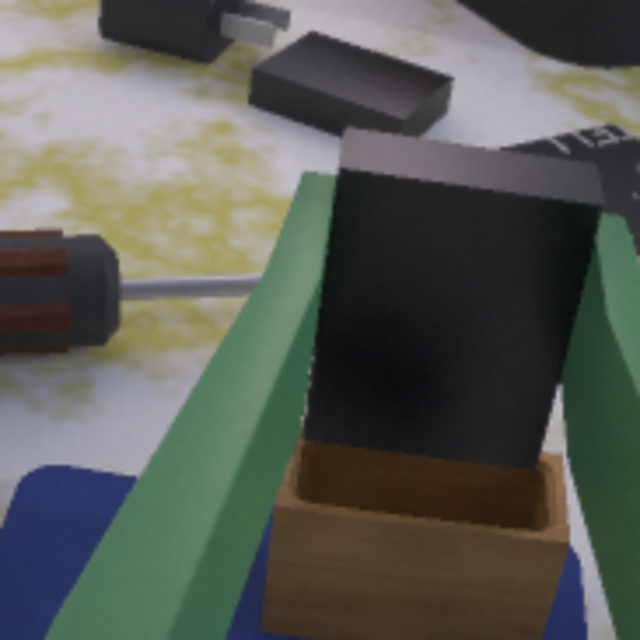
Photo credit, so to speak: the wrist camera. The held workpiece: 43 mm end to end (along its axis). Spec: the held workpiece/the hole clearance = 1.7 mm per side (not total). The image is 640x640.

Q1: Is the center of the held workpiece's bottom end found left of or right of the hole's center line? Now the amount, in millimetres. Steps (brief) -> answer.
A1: Bottom at (421, 431), hole at (425, 479)
Gap along the axis ≈ 7.8 mm
Pushed straight in, it lands at (413, 472)
Its miss has a component of 13.0 px left
Scale that way ≈ 6.93 px/mm
Offset = 13.0 / 6.93 = 1.9 mm
Final answer: left, 1.9 mm
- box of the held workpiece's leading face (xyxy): [301, 391, 537, 470]
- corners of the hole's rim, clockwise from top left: (304, 431), (546, 463), (551, 527), (294, 495)
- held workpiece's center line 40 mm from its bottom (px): (468, 187)
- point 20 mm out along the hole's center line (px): (447, 370)
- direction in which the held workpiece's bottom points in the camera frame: [-0.16, 0.87, 0.47]
